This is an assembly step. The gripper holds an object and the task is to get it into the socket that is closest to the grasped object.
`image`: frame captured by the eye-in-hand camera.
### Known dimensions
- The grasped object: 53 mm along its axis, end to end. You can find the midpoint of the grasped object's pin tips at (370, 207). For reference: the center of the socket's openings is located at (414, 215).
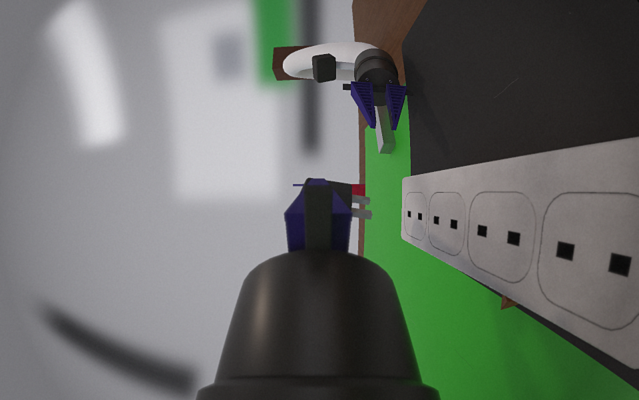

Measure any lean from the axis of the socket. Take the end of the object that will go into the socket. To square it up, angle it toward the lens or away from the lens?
Away from the lens
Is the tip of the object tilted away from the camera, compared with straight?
No
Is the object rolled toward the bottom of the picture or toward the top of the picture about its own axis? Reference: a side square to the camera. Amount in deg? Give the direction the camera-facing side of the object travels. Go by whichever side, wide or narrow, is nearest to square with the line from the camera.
28 deg down
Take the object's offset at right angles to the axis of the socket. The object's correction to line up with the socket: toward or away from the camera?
Away
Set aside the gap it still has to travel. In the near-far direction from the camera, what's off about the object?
It's too near the camera.
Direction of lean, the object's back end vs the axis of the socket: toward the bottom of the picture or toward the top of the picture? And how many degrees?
9 deg up
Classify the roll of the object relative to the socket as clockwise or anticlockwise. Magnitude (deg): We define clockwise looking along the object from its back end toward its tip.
26 deg clockwise
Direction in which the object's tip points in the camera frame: [0.99, 0.15, -0.06]
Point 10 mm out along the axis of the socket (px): (403, 215)
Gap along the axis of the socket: 37.5 mm
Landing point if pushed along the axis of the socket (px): (415, 207)
